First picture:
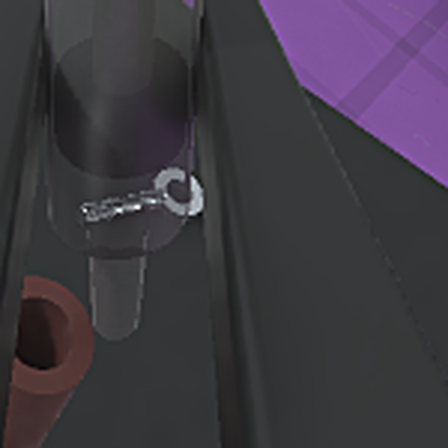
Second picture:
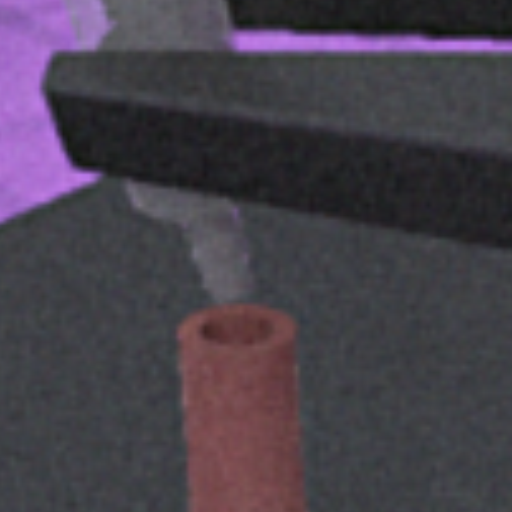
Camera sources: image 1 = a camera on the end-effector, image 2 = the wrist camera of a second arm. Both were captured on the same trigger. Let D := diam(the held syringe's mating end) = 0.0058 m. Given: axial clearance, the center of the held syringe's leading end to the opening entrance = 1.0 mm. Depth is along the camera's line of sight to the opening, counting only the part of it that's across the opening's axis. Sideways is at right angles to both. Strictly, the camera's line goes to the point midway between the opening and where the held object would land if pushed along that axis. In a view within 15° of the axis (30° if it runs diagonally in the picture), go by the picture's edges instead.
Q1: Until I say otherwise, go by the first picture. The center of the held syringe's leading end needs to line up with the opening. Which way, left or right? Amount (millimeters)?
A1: Left, 5.7 mm
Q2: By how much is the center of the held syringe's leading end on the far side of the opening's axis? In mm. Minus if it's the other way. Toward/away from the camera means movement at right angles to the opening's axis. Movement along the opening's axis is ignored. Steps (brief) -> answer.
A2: The first picture: leading end at [115, 319], opening at [39, 332]
The second picture: leading end at [230, 285], opening at [237, 329]
Let g be the gap along the axis, d the offset away from the first picture's camera, and s the offset to the right in the first picture
s ≈ 5.7 mm
In the first picture it looks 4.8 mm out along the axis: 0.62 g + 0.79 d - 0.03 s = 4.8
In the second picture it looks 4.4 mm out along the axis: 0.9 g + 0.29 d + 0.33 s = 4.4
Solving: g = 1.0 mm, d = 5.5 mm
Final answer: 5.5
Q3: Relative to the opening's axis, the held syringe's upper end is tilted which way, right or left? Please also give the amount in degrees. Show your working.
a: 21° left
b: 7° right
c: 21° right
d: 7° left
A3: Leading end at [115, 319]
30 mm back along its center line: [122, 75]
If it were straight, that would be at [245, 109]
The difference has a component of 122.4 px left
At about 11.2 px/mm, that's 122.4 / 11.2 = 10.9 mm
Its upper end leans asin(10.9 / 30) = 21° that way, so its leading end points right
Final answer: a
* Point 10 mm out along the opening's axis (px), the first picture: [78, 265]
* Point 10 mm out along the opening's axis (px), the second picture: [231, 234]
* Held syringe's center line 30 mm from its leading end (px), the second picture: [161, 53]
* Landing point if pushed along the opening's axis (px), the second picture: [231, 295]
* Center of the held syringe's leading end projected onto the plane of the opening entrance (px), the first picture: [111, 325]
